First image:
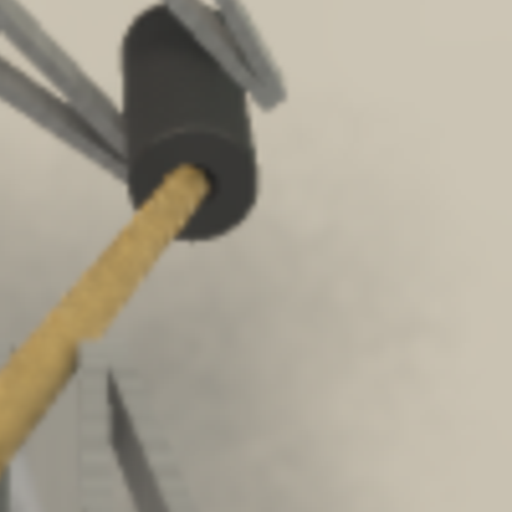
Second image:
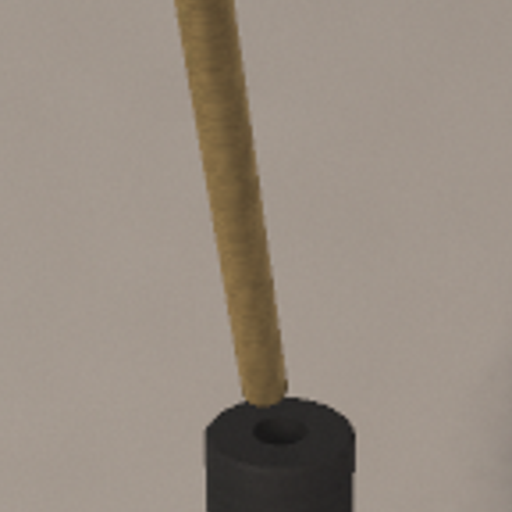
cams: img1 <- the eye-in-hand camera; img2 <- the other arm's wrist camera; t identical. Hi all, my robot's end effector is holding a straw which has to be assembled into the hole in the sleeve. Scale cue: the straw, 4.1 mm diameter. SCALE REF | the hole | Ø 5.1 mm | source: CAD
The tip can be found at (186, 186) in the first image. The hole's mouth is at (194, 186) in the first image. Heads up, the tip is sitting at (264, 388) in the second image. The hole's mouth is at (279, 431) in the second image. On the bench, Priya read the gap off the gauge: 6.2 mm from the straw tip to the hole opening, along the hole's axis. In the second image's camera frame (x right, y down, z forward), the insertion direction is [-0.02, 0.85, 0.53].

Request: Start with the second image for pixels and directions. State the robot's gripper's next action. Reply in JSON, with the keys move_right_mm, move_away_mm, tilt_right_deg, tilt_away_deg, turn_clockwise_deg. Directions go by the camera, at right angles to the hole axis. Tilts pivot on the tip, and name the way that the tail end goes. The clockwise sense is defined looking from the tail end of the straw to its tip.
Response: {"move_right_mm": 1.3, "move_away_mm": 3.2, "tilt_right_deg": 5, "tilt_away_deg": 21, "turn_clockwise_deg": 0}
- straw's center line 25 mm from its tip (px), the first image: (155, 225)
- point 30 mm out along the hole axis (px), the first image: (210, 336)
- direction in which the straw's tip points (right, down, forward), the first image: [0.11, -0.17, 0.98]
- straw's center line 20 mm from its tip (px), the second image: (238, 222)
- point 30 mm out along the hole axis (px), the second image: (275, 111)
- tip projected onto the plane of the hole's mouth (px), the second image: (265, 449)
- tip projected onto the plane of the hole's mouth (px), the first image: (184, 158)
